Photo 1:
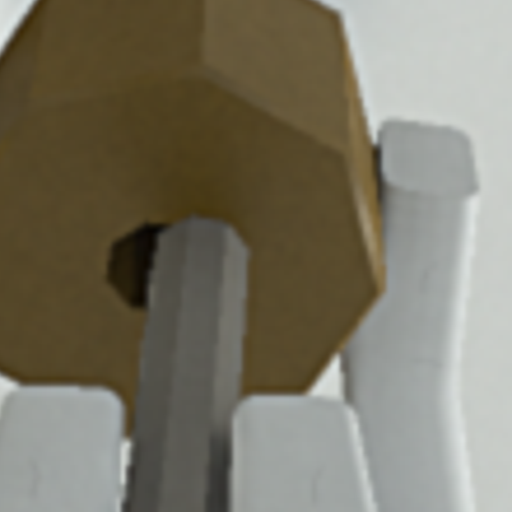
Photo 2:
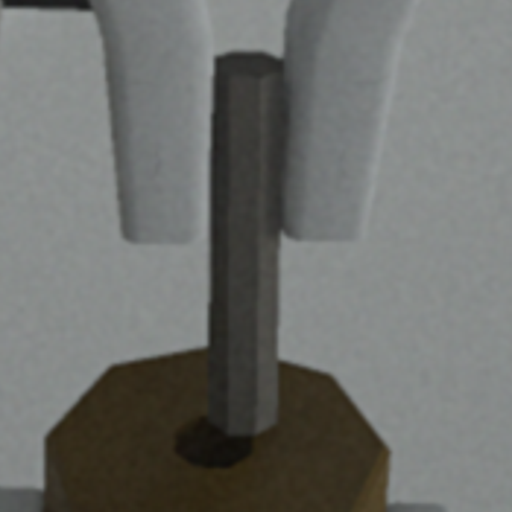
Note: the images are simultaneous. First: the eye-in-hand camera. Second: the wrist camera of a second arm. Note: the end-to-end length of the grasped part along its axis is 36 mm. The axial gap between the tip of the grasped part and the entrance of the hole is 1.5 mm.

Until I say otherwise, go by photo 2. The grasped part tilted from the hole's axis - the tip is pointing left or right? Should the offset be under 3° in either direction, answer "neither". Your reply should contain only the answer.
neither
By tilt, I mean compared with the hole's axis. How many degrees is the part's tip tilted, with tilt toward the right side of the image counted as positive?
2.1°
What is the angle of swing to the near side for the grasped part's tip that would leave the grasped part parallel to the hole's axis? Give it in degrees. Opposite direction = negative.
-0.2
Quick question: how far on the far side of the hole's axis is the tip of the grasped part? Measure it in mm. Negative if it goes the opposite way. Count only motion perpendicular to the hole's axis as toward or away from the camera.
+3
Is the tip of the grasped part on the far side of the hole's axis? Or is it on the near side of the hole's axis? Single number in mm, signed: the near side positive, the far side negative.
-3
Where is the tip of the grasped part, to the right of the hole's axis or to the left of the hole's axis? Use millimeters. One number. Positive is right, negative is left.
+3
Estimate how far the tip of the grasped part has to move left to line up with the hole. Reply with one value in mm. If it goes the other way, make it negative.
+3
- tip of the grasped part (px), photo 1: (200, 257)
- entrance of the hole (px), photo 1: (158, 268)
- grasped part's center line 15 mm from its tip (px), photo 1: (186, 399)
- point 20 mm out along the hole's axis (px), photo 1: (145, 465)
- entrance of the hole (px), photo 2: (213, 441)
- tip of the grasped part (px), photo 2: (243, 413)
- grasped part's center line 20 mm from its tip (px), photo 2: (244, 228)
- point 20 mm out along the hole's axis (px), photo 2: (221, 255)
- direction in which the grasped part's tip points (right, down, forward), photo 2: [-0.01, 0.96, 0.27]
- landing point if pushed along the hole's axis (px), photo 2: (242, 426)
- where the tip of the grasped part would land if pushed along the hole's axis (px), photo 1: (201, 245)
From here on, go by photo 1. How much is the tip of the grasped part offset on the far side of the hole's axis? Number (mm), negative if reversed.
-2
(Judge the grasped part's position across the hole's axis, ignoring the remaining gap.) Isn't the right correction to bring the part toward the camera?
No
